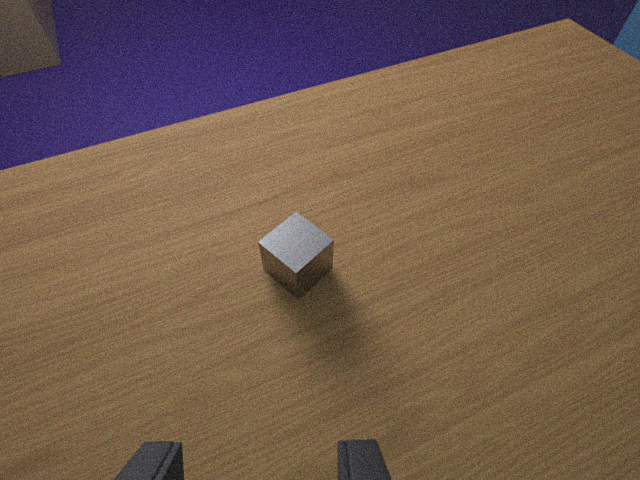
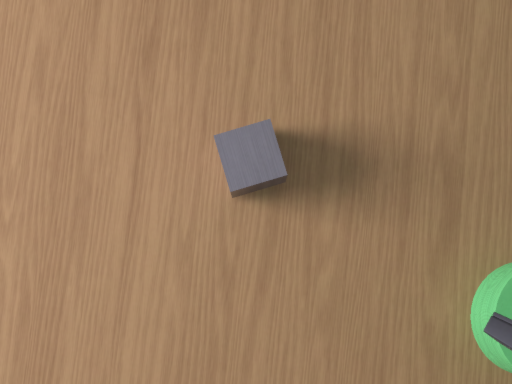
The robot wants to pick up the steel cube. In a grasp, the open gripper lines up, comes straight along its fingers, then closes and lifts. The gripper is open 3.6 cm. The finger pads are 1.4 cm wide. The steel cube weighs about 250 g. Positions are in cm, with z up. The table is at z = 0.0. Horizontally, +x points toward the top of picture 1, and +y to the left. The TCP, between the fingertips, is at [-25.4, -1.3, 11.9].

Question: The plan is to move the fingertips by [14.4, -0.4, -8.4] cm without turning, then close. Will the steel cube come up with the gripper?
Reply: No.

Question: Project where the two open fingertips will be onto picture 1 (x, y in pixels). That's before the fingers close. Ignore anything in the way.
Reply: [273, 220] and [333, 220]

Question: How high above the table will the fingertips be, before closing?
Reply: 3.5 cm
